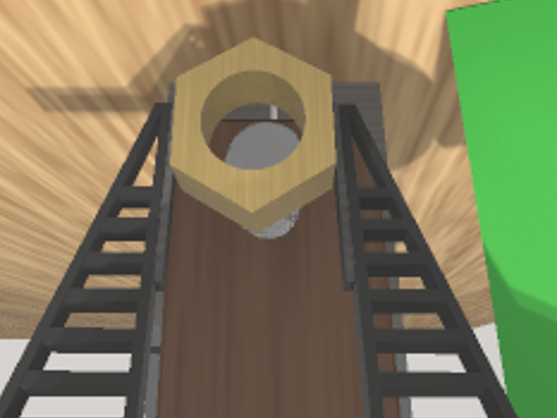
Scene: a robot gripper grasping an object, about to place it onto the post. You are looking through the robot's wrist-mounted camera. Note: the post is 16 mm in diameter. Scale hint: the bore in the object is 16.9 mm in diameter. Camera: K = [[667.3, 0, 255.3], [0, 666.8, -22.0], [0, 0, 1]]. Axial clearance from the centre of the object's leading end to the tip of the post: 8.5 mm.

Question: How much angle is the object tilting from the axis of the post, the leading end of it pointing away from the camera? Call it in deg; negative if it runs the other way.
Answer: -4
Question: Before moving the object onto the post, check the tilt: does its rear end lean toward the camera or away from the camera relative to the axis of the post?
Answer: Away
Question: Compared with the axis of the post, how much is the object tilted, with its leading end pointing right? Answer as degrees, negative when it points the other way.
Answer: 2
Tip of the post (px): (266,160)
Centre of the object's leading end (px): (256,147)
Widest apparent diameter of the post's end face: 77 px
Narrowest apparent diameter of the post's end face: 76 px
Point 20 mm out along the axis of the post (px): (266,127)
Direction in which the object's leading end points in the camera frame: [0.05, 0.56, 0.83]
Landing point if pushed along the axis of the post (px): (257,160)
